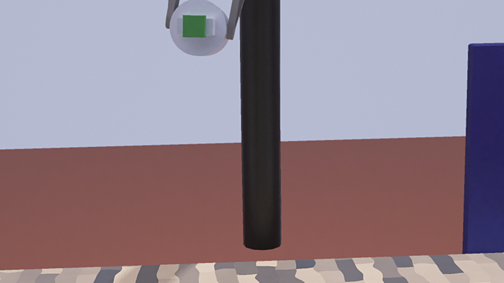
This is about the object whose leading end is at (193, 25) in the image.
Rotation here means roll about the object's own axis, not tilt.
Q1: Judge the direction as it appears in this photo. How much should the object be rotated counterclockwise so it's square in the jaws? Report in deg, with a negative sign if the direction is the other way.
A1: -9
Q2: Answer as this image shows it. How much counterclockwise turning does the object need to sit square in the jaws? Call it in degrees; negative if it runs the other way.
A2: -9
